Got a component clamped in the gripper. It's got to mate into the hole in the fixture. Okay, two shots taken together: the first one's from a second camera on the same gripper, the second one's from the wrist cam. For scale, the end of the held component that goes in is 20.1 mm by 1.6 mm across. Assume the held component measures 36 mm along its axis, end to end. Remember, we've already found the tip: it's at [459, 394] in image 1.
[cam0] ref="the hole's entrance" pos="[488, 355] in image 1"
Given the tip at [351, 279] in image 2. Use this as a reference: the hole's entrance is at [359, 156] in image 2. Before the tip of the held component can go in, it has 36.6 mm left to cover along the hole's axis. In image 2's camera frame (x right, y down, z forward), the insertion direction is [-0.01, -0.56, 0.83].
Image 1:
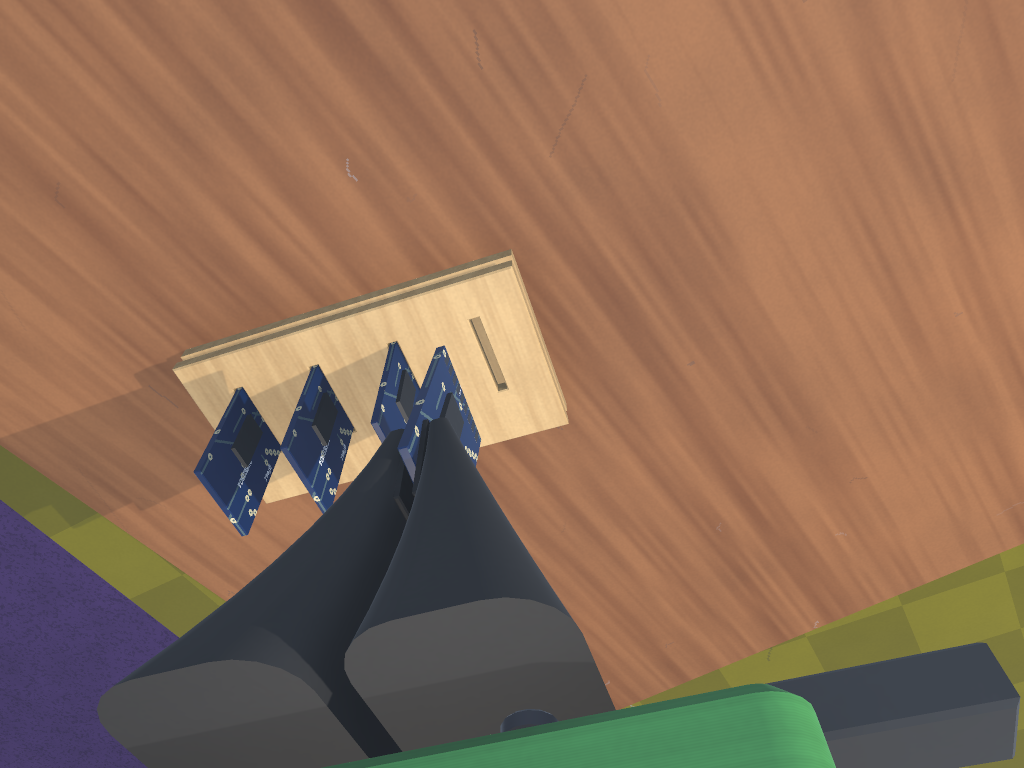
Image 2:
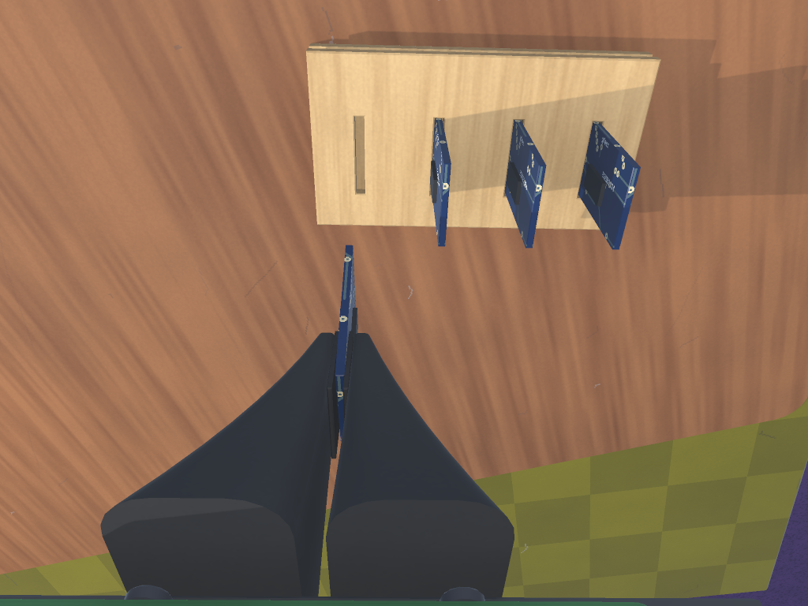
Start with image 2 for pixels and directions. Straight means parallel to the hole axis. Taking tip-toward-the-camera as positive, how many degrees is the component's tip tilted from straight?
9 degrees
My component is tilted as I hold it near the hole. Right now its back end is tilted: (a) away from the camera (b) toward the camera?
a
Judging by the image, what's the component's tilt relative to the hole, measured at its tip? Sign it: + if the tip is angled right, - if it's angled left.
-2°
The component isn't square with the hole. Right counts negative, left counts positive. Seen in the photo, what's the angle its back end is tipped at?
-2°
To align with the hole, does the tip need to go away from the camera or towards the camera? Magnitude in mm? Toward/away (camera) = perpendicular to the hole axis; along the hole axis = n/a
towards, 15 mm
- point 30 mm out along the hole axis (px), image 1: [486, 434]
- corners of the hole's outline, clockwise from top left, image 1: [468, 320], [478, 317], [507, 389], [497, 391]
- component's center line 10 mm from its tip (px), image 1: [452, 419]
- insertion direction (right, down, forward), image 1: [-0.01, -0.56, 0.83]
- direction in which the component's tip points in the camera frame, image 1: [0.06, -0.43, 0.90]
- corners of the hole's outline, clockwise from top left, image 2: [354, 116], [364, 116], [365, 194], [356, 194]
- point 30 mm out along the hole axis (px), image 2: [352, 205]
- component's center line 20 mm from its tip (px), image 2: [346, 345]
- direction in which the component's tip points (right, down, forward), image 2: [-0.02, -0.69, 0.72]
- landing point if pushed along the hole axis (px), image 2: [359, 210]
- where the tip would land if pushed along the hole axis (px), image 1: [467, 301]
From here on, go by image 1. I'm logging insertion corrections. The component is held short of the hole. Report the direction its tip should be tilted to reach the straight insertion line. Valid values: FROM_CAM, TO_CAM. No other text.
TO_CAM
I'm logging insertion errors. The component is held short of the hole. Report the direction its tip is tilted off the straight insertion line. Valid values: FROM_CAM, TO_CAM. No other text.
FROM_CAM
